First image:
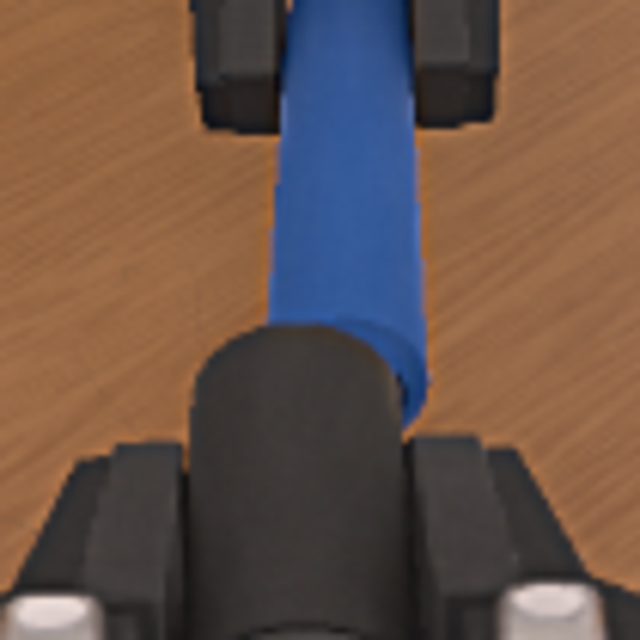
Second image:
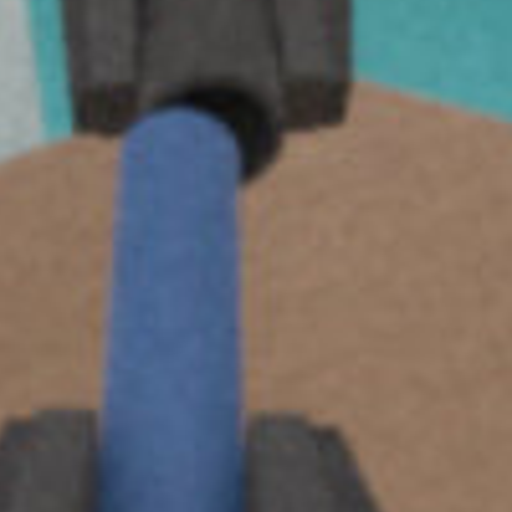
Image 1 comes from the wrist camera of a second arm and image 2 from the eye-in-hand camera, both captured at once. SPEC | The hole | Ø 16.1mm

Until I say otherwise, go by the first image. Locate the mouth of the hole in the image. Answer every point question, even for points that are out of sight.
(295, 404)

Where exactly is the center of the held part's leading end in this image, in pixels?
(345, 398)

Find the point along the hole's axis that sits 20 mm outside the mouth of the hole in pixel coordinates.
(291, 274)

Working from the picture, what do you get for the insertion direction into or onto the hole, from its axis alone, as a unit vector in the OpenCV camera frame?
[0.00, 0.66, -0.75]

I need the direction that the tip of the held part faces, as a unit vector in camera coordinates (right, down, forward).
[-0.04, 0.64, -0.77]

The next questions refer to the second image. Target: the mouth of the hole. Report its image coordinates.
(213, 136)

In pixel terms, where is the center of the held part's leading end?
(178, 150)

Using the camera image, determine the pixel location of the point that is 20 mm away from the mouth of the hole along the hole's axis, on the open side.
(220, 230)

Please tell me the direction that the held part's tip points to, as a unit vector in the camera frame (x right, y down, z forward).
[0.02, -0.75, 0.67]

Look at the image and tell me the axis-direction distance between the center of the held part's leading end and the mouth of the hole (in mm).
1.7

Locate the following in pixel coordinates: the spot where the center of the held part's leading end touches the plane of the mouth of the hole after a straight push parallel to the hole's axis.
(178, 143)

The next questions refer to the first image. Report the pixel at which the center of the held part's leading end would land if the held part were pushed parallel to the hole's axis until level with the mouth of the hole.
(345, 410)

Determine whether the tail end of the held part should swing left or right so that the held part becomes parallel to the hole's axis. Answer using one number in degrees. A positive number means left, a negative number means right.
2

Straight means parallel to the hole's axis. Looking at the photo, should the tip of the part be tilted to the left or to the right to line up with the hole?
To the right.

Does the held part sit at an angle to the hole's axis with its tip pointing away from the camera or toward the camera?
toward

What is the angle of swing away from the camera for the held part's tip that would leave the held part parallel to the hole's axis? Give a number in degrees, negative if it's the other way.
2
